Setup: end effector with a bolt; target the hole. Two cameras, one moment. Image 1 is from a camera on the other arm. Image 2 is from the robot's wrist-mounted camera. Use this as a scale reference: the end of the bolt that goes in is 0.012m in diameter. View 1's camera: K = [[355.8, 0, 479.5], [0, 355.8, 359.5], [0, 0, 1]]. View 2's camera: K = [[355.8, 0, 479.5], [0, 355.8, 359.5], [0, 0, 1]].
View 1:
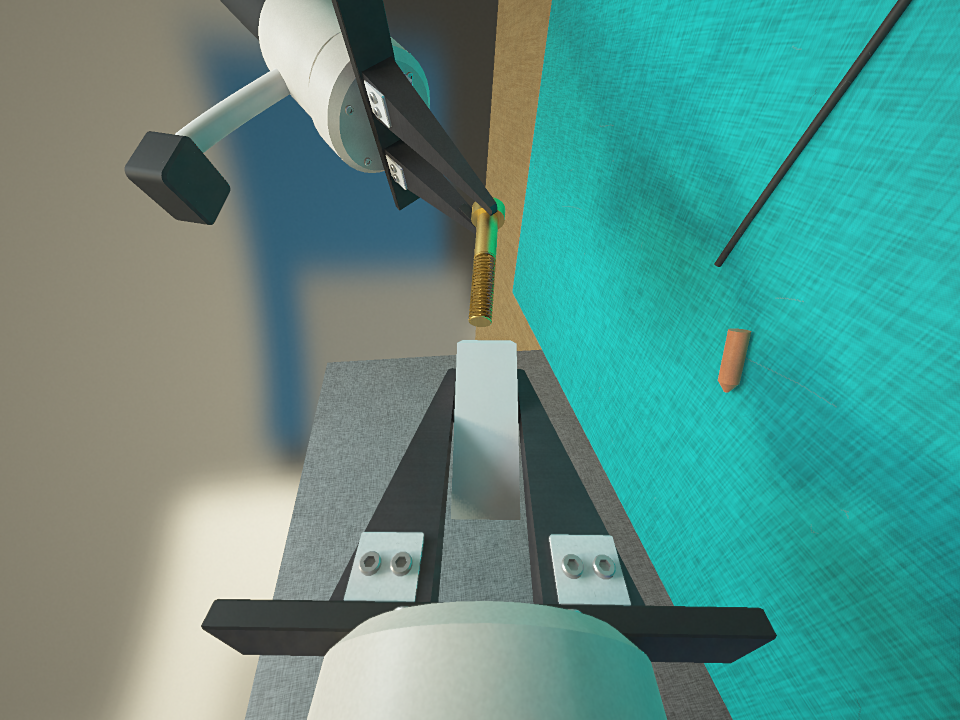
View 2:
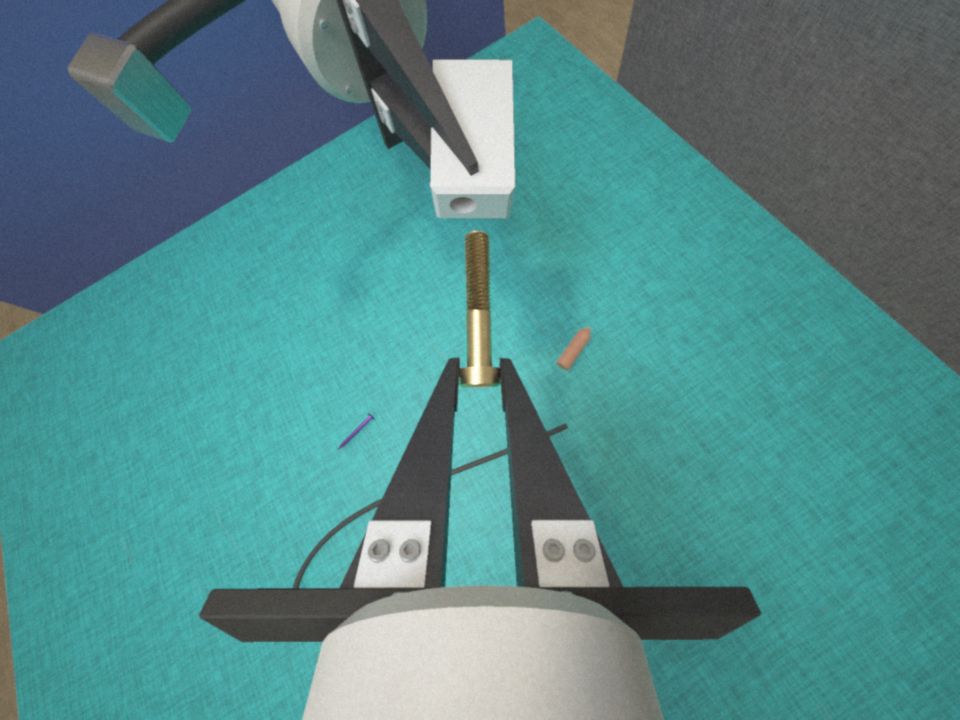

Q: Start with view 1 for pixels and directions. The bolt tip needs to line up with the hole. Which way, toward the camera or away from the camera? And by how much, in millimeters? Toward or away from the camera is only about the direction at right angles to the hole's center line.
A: toward, 6.7 mm
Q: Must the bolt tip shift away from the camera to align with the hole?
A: no
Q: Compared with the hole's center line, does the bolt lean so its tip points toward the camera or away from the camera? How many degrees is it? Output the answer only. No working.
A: toward, 1 degree
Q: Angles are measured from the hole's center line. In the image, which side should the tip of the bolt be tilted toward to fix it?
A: Right
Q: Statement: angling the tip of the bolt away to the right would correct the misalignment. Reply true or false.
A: true
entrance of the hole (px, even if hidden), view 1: (483, 350)
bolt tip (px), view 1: (480, 322)
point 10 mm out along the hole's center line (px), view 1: (483, 330)
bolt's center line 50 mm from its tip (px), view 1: (486, 238)
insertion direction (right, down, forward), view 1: [-0.01, 0.94, -0.33]
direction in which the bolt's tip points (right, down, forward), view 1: [-0.07, 0.94, -0.34]
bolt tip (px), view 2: (477, 236)
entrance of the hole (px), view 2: (463, 205)
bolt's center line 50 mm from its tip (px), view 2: (479, 340)
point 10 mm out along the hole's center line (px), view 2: (463, 224)
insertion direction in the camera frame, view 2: [-0.01, -0.99, 0.16]
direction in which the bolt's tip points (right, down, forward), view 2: [-0.02, -0.99, 0.10]
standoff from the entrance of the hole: 17.2 mm
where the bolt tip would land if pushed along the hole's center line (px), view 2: (476, 203)
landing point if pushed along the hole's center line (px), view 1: (479, 355)
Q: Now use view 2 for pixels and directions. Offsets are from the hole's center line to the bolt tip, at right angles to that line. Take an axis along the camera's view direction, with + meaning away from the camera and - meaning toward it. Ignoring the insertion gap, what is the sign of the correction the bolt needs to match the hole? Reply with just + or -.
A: +
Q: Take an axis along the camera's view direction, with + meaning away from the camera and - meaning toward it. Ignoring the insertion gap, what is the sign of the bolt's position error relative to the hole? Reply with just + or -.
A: -
